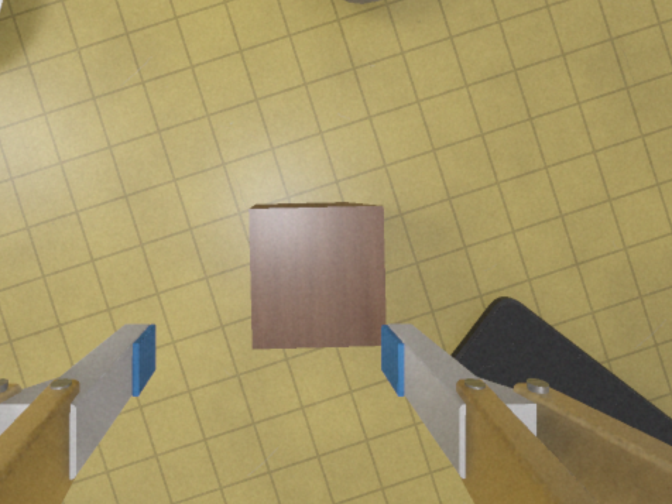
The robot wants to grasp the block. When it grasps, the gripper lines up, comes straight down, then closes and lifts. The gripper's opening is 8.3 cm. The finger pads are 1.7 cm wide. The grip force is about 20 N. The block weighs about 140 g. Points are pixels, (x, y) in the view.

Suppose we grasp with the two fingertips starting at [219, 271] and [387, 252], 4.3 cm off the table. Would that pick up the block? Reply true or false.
true
